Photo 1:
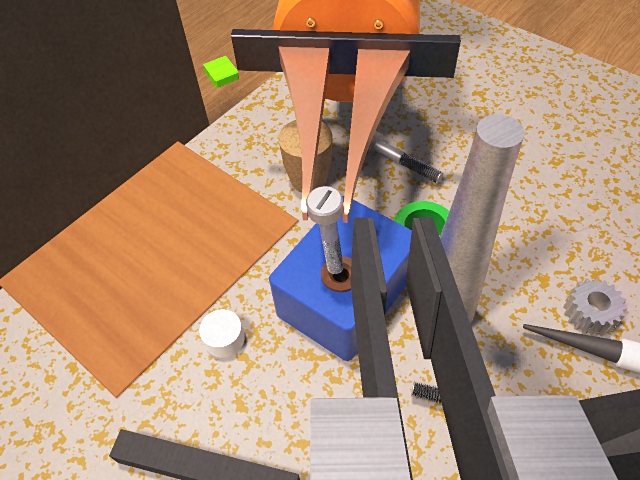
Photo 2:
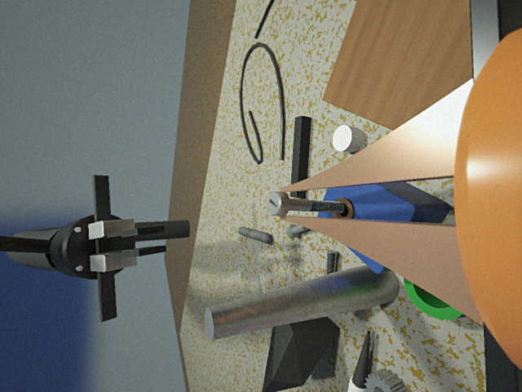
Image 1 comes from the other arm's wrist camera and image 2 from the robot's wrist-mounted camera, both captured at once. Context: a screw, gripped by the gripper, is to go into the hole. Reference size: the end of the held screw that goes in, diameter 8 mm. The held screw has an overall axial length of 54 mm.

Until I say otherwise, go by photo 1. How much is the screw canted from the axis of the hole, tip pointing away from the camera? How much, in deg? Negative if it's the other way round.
1
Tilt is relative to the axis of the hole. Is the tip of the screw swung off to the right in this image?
Yes.
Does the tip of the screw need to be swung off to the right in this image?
No.
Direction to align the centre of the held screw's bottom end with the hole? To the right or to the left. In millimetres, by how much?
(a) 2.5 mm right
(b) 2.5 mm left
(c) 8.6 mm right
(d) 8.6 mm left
a
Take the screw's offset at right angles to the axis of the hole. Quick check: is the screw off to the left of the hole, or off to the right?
It's off to the left.
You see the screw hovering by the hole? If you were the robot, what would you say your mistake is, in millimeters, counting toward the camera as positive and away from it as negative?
-1.5 mm
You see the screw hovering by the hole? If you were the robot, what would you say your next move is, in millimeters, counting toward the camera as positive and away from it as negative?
+1.5 mm
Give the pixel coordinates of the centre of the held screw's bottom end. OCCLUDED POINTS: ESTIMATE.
(335, 267)
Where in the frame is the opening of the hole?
(340, 272)
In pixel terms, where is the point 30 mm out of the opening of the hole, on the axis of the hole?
(340, 237)
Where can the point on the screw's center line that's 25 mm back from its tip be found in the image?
(330, 238)
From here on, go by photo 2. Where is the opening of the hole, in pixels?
(341, 211)
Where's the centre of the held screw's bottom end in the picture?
(340, 207)
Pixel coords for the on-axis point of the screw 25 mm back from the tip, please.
(311, 205)
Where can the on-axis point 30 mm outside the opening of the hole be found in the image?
(308, 212)
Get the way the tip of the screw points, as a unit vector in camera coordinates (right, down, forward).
[0.89, 0.07, 0.45]
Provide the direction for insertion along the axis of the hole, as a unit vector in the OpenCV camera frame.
[0.88, 0.00, 0.47]
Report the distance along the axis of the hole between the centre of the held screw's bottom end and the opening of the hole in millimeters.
2.5 mm
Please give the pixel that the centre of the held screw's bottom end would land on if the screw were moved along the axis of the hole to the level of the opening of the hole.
(343, 207)
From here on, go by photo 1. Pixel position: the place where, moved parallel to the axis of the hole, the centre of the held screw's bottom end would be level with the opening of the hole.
(335, 270)
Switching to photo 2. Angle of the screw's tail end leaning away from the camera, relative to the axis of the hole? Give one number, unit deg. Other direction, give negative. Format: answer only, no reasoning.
1
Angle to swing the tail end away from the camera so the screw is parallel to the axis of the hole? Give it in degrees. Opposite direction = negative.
-1
